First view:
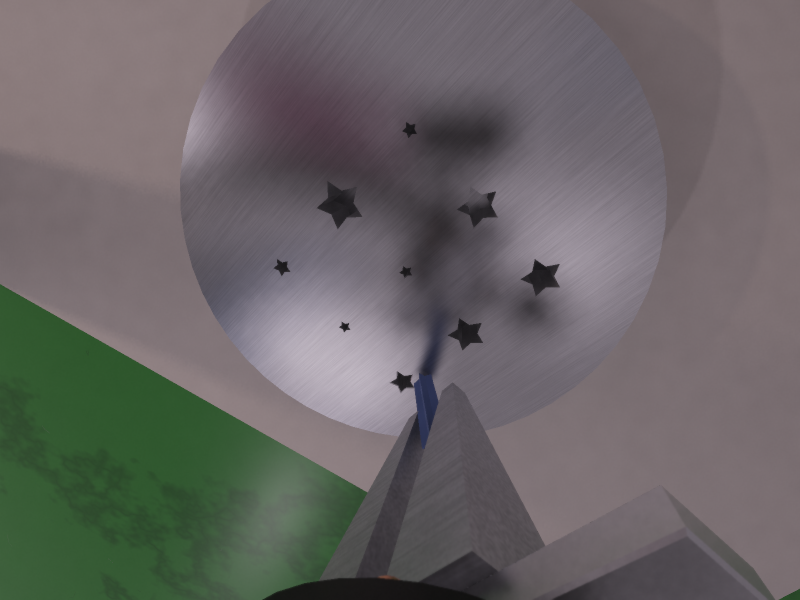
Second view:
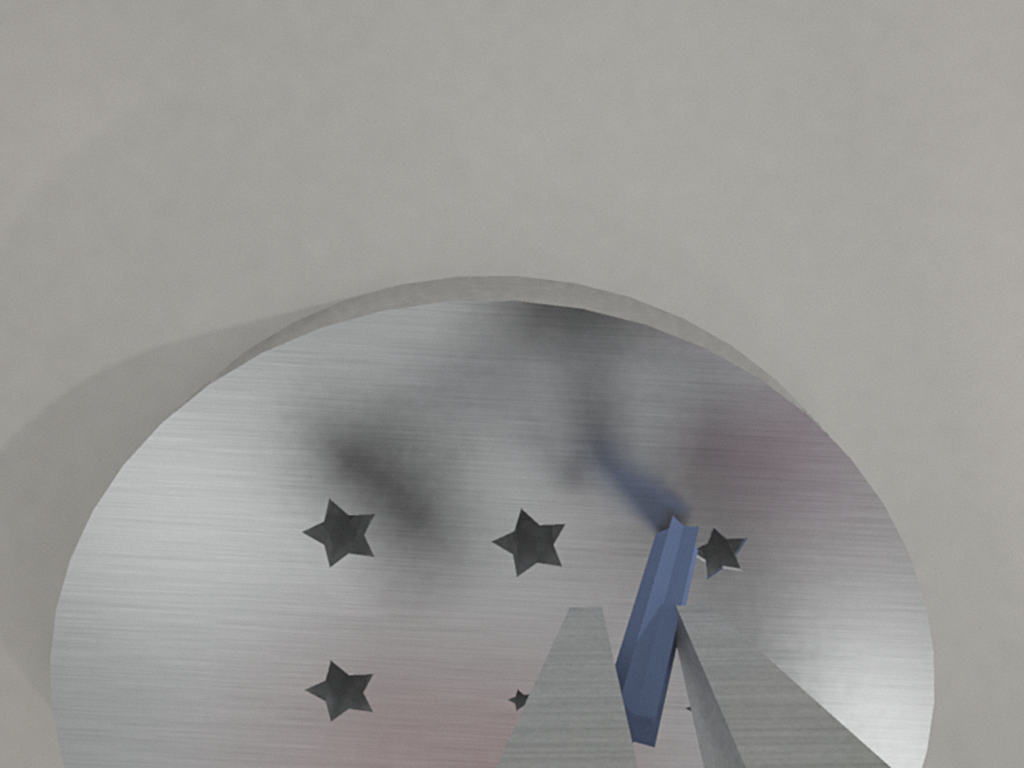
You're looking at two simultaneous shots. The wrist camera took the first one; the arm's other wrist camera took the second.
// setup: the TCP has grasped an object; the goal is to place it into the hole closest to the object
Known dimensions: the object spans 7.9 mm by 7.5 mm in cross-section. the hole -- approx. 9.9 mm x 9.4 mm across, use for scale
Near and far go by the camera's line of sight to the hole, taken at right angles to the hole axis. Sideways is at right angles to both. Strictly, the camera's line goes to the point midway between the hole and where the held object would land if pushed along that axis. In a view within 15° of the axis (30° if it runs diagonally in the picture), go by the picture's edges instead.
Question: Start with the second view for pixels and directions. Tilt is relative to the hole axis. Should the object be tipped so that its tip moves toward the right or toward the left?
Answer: Its tip should move toward the left.
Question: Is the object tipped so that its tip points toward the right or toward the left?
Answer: Its tip points toward the right.
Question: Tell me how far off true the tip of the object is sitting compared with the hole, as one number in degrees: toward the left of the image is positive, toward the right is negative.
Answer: -16.8°
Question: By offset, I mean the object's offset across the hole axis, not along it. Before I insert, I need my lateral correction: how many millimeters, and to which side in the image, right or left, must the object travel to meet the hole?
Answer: 5 mm, right
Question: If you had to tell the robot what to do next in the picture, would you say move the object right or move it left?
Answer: I'd say move it right.
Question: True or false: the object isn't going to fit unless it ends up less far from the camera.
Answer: False
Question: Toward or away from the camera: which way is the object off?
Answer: Toward the camera
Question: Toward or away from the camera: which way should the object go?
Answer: Away from the camera
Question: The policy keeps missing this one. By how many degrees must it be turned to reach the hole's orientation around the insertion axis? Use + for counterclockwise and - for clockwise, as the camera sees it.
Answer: -4.1°
